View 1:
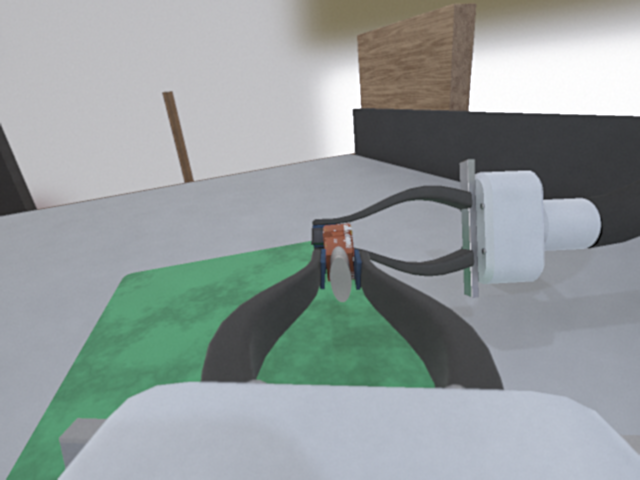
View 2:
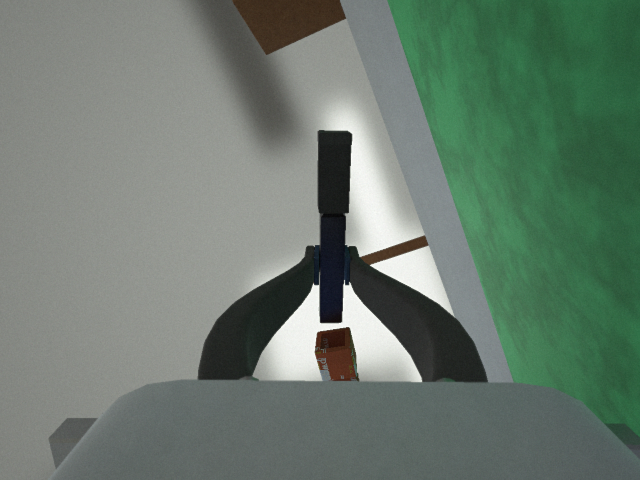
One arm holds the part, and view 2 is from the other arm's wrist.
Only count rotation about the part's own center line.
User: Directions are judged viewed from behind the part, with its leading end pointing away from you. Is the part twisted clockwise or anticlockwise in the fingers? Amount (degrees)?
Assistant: 6 degrees anticlockwise
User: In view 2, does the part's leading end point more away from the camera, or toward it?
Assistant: toward
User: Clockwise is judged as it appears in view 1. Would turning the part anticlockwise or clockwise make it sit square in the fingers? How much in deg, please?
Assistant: 6 degrees clockwise
